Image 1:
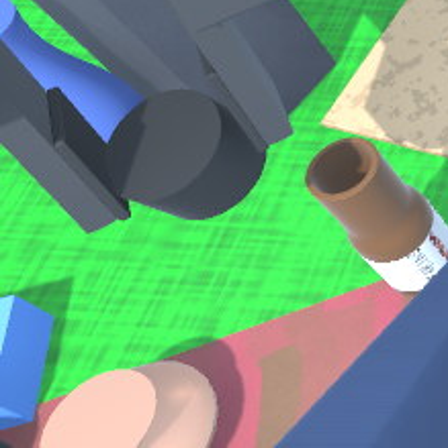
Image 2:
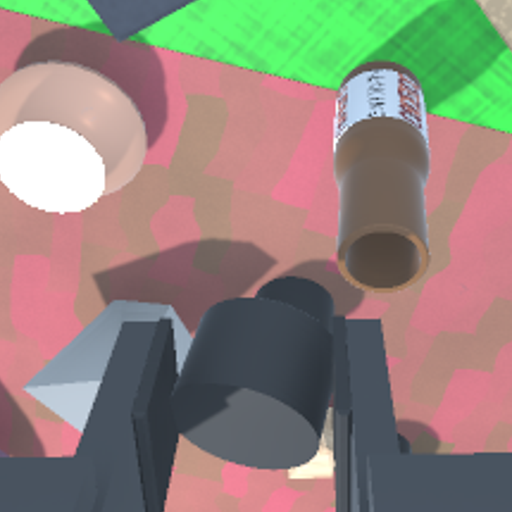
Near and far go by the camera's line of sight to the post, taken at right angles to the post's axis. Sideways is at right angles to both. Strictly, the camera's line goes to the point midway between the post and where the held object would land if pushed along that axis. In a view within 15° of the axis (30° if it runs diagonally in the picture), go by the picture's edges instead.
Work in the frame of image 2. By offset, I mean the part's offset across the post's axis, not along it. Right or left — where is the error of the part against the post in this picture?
Left
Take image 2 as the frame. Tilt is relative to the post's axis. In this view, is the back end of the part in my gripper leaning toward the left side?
Yes
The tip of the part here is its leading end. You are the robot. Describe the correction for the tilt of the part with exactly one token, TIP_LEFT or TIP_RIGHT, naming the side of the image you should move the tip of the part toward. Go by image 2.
TIP_LEFT
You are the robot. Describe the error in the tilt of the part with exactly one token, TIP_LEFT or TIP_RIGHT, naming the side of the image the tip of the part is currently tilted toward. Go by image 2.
TIP_RIGHT
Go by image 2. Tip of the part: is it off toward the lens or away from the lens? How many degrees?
Toward the lens, 8°
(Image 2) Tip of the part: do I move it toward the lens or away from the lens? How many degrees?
Away from the lens, 8°
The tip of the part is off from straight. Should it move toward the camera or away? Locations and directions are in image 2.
away
